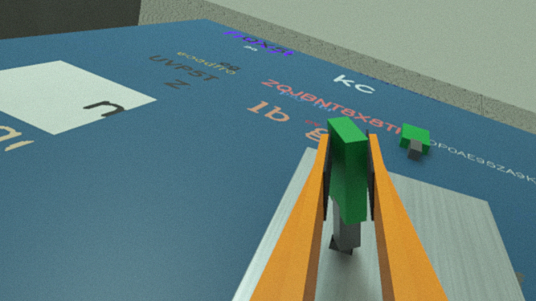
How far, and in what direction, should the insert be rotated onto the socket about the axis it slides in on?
25 degrees clockwise
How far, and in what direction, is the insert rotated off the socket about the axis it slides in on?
25 degrees counterclockwise
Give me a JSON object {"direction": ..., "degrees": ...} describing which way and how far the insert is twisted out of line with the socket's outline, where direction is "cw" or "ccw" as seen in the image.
{"direction": "ccw", "degrees": 25}
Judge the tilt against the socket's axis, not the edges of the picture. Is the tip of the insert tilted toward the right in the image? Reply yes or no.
yes
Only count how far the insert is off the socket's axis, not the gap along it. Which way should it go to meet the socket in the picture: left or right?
Left
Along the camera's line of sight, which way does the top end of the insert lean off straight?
Toward the camera
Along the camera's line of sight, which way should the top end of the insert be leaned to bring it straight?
Away from the camera
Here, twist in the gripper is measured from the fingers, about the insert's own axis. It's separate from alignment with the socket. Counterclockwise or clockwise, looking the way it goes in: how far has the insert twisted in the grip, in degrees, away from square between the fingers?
counterclockwise, 19 degrees
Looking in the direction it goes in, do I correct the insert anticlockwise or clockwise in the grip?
clockwise
